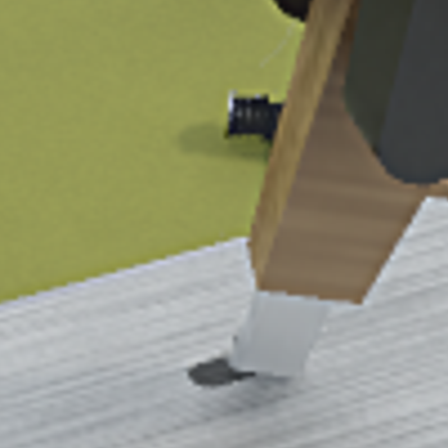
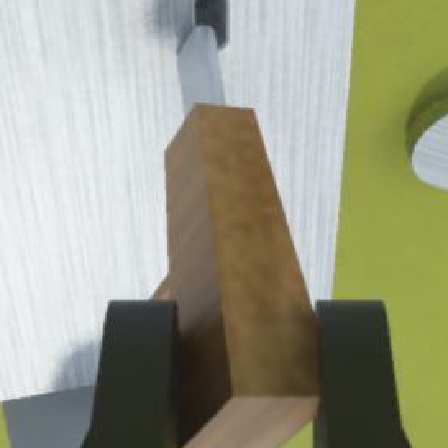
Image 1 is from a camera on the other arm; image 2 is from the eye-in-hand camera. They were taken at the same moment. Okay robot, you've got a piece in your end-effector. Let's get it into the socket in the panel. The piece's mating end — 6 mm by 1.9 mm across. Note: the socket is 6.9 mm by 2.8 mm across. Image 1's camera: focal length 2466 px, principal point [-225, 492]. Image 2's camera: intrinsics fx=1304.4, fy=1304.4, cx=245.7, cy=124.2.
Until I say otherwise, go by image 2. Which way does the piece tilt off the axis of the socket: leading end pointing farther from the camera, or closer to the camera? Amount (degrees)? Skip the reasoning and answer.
closer, 11 deg
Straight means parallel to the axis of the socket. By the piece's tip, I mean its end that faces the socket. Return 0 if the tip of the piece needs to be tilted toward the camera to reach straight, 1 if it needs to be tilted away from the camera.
1
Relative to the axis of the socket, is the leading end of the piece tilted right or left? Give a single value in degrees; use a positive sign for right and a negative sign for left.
5
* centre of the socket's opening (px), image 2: [211, 22]
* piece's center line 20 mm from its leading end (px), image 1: [355, 151]
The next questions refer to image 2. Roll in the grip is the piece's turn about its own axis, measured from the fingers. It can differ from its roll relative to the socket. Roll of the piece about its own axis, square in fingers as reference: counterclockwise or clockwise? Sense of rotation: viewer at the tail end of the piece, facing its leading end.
clockwise
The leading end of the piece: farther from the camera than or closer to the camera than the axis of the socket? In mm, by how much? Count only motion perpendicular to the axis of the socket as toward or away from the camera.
farther, 1 mm
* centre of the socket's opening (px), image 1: [232, 365]
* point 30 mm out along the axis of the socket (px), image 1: [282, 32]
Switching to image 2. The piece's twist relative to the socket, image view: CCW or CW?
CW
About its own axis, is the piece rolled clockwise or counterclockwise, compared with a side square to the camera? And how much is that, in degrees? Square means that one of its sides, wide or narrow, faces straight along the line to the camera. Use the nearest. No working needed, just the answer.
clockwise, 25 deg
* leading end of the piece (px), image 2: [194, 44]
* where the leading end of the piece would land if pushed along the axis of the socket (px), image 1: [263, 373]
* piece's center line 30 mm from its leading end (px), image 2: [245, 366]
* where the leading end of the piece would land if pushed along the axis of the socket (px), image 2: [193, 39]
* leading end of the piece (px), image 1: [264, 366]
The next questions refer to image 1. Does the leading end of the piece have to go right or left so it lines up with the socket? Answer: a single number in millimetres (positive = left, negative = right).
2
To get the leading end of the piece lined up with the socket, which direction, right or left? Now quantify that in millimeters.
left, 2 mm
